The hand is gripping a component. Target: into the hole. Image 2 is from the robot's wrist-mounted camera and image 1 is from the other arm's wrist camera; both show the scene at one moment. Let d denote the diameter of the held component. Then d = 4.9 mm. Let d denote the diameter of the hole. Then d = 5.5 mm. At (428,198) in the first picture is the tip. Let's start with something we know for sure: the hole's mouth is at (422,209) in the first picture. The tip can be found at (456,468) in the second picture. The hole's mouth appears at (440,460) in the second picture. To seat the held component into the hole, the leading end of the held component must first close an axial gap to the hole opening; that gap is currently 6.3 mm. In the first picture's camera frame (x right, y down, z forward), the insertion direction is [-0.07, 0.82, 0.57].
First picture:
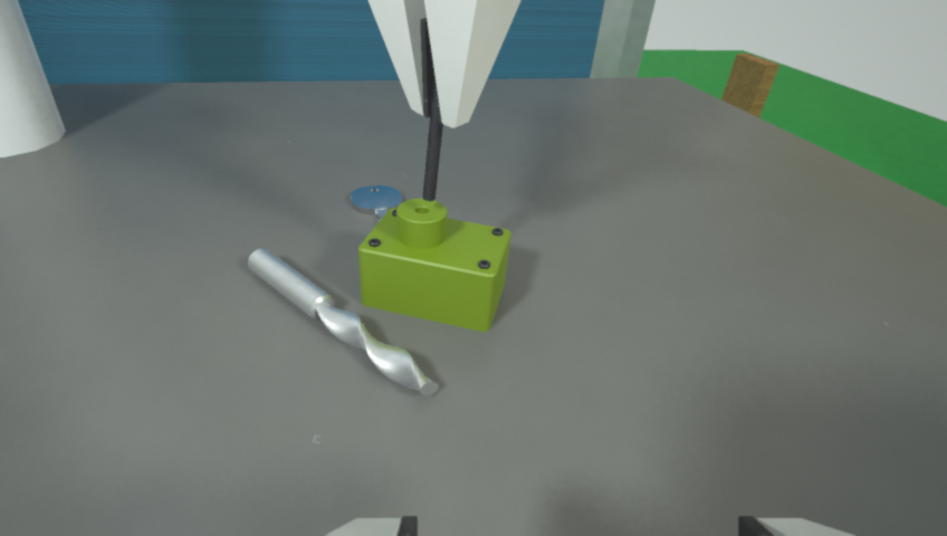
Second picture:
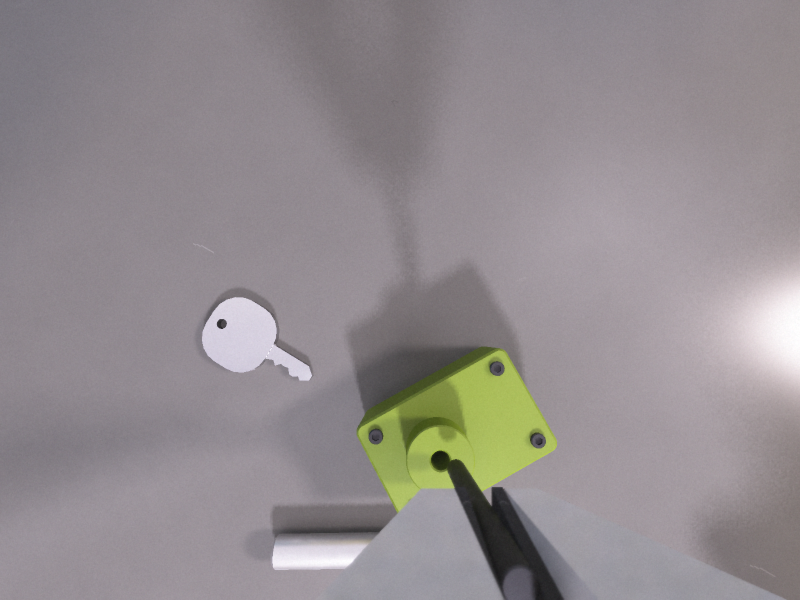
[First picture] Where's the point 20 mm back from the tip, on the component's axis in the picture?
(433,148)
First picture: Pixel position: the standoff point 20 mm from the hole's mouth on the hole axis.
(423,162)
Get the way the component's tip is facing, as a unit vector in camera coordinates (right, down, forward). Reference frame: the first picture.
[-0.14, 0.84, 0.53]
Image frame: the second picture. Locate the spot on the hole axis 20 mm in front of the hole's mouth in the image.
(447,486)
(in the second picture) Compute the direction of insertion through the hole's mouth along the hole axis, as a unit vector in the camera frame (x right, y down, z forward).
[0.02, 0.09, 1.00]
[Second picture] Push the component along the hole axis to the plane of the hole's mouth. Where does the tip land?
(453,461)
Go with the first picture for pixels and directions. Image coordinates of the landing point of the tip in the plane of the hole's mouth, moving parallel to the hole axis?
(428,213)
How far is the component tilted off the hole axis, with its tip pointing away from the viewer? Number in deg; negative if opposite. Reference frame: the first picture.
-2.0
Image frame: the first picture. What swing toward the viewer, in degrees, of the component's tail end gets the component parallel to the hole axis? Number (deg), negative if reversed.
2.0
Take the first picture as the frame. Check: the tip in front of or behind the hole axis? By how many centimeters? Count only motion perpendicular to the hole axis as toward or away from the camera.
0.27 cm in front
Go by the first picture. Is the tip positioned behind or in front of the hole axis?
in front
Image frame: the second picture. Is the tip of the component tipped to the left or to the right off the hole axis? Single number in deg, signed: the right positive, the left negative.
-2.3
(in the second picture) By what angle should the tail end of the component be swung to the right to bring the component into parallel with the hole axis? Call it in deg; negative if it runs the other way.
-2.3
